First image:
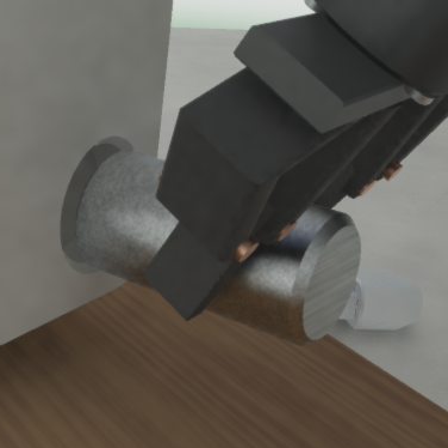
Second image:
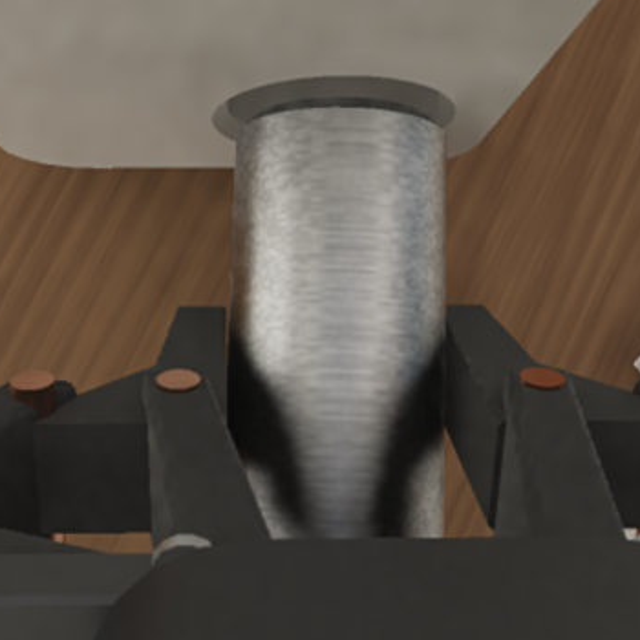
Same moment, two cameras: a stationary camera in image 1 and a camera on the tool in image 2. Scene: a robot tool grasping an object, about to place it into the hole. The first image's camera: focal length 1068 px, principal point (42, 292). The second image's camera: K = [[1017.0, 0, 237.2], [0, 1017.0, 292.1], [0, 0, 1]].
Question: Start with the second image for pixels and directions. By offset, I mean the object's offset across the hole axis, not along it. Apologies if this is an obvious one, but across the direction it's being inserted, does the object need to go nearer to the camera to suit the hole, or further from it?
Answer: nearer

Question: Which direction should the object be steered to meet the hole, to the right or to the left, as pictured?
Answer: It should be steered to the left.

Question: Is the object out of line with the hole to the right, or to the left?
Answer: right

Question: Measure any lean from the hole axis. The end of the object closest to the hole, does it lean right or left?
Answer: It leans right.
